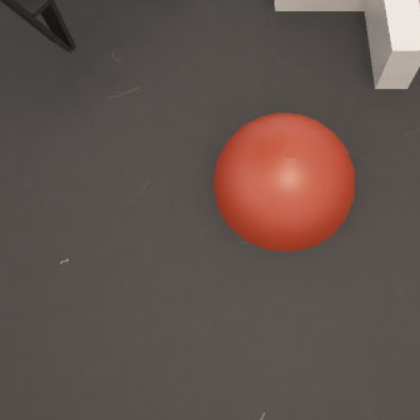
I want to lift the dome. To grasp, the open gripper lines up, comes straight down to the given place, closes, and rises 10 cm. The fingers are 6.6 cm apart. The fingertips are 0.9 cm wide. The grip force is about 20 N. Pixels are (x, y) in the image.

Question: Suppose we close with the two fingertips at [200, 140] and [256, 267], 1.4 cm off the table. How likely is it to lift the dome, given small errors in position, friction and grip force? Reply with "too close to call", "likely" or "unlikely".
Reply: unlikely
